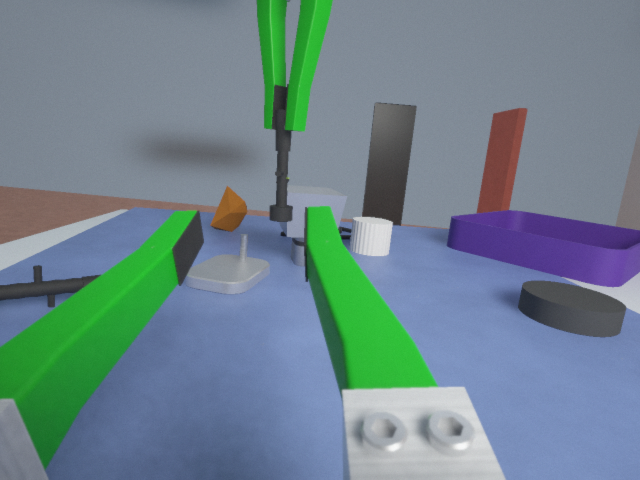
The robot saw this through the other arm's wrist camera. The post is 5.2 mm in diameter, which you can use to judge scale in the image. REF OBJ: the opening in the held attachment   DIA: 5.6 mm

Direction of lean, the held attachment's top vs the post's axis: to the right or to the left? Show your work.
Bottom at [280, 220]
50 mm back along its center line: [283, 144]
If it were straight, that would be at [286, 145]
The difference has a component of 3.2 px to the left
At about 1.53 px/mm, that's 3.2 / 1.53 = 2.1 mm
Its top leans asin(2.1 / 50) = 2° that way, so its bottom points to the right
Answer: Left

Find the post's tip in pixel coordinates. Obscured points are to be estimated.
[244, 234]

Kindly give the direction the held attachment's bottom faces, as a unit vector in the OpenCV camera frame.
[-0.04, 0.98, 0.20]

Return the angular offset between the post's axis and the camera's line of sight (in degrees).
77

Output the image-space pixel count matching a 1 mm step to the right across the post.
1.5

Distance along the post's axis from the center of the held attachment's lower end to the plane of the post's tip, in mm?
13.6 mm

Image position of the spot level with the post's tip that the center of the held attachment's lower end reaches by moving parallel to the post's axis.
[279, 239]
